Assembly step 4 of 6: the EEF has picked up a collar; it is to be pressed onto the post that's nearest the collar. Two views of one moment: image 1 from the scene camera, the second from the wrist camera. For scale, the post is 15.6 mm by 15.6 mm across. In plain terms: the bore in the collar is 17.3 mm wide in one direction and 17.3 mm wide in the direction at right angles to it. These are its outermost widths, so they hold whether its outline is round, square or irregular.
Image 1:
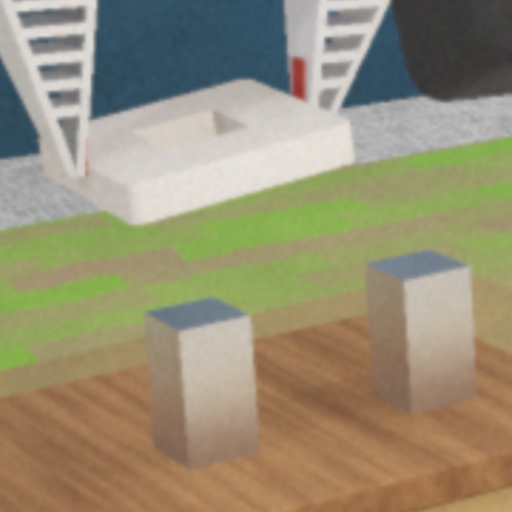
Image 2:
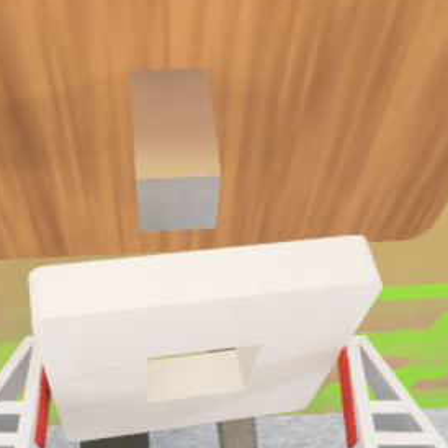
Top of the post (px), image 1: (196, 313)
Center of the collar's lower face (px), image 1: (196, 168)
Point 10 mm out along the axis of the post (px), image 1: (193, 264)
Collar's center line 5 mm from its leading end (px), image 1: (192, 143)
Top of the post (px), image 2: (178, 205)
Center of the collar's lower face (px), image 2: (191, 332)
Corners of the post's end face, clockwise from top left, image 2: (135, 179), (221, 175), (215, 228), (139, 231)
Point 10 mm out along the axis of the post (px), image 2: (182, 247)
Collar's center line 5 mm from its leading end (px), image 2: (197, 359)
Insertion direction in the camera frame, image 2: [-0.08, -0.89, 0.44]
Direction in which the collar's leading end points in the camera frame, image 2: [-0.18, -0.89, 0.43]
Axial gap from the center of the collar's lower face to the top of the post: 30.5 mm
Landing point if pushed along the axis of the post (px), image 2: (178, 188)
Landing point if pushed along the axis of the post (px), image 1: (207, 319)

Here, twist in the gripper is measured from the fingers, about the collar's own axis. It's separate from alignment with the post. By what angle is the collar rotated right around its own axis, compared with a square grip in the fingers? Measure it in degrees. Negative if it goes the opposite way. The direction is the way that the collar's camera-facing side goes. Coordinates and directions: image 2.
4.9

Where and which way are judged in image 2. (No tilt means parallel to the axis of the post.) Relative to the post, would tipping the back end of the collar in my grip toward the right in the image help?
No

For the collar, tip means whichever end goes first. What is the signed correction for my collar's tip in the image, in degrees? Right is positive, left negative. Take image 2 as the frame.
5.5°

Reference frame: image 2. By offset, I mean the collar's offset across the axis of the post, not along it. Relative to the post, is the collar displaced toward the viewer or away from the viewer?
Toward the viewer

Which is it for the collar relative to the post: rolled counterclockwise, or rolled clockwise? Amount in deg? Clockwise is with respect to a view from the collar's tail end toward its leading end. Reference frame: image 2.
Clockwise, 2.8°

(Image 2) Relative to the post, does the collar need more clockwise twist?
No.

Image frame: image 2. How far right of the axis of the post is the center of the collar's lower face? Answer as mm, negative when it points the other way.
0.4

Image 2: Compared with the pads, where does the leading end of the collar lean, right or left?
Left

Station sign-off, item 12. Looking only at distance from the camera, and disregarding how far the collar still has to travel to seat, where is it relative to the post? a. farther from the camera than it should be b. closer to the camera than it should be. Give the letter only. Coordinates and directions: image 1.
b

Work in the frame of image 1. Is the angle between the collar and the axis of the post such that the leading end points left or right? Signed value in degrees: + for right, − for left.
4.9
